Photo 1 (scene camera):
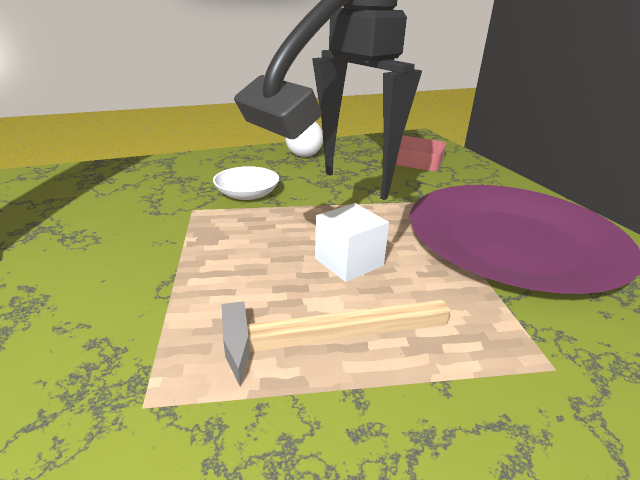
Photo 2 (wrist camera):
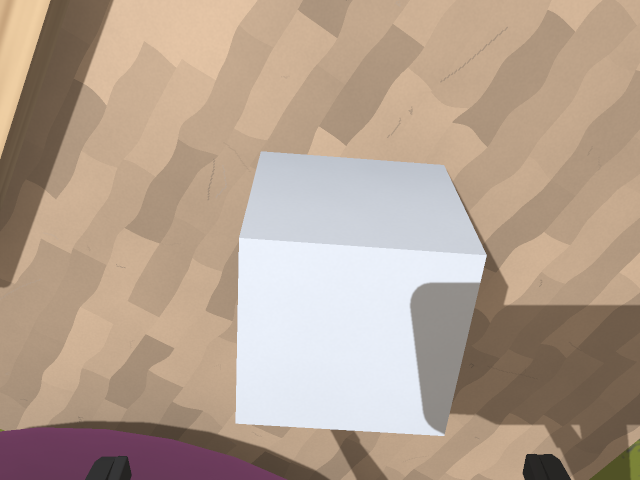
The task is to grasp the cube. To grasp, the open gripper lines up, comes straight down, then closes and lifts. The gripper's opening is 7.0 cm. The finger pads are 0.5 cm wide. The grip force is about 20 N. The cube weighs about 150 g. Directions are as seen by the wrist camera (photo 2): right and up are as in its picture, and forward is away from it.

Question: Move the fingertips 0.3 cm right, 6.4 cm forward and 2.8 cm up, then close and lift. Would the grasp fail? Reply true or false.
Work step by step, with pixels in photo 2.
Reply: Open fingertips: (211, 283) and (460, 281)
Their height above the table: 2.7 cm
Way in: clear.
The fingers overlap it by 2.8 cm from their tips.
Width at the pads: 5.5 cm
Once gripped, the pads press on it about 5° from head-on.
Weight: about 150 g
Center of mass: (347, 285), 0.1 cm horizontally from the middle of where it's gripped
The pads can hold that.
Answer: false
